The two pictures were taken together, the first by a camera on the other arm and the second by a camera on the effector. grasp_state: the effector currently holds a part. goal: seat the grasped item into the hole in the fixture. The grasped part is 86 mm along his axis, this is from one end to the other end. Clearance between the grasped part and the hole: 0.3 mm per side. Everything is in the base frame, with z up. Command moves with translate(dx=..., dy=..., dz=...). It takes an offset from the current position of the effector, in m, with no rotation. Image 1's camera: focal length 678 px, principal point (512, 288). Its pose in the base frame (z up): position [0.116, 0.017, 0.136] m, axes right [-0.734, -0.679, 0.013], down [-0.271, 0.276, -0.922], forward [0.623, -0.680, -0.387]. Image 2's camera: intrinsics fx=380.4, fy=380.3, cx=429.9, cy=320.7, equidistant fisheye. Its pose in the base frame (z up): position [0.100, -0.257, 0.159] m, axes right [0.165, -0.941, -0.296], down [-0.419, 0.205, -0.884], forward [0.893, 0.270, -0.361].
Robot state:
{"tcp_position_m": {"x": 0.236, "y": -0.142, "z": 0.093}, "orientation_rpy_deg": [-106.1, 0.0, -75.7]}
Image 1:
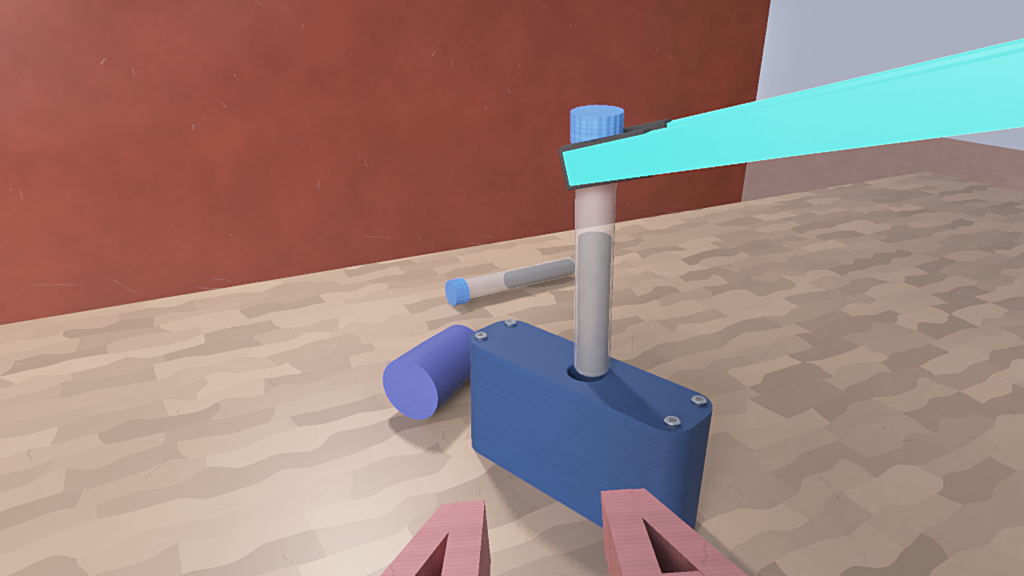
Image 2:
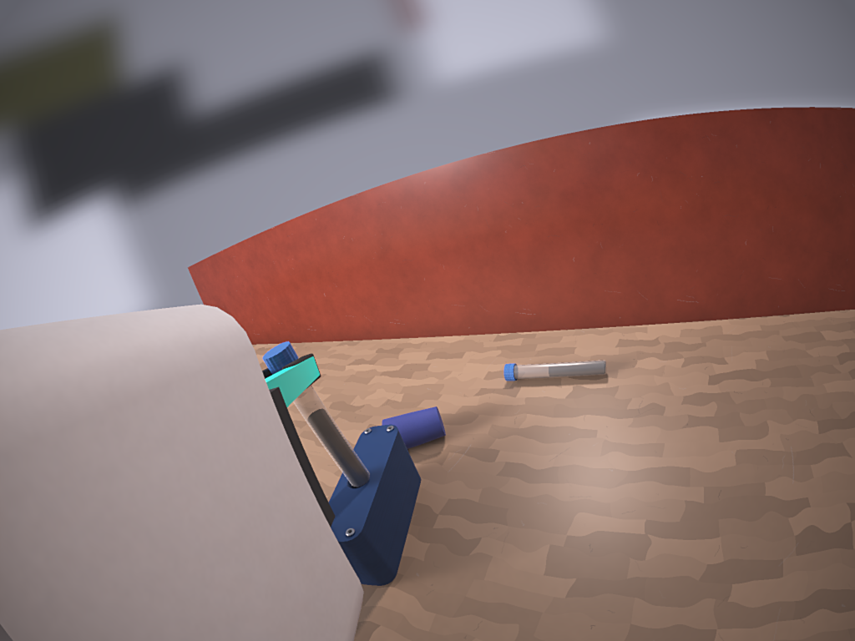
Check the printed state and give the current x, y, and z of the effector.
{"x": 0.236, "y": -0.142, "z": 0.093}

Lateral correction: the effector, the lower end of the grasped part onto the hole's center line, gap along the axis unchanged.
translate(dx=0.000, dy=0.003, dz=0.000)

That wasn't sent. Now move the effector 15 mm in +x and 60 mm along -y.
translate(dx=0.015, dy=-0.060, dz=0.000)
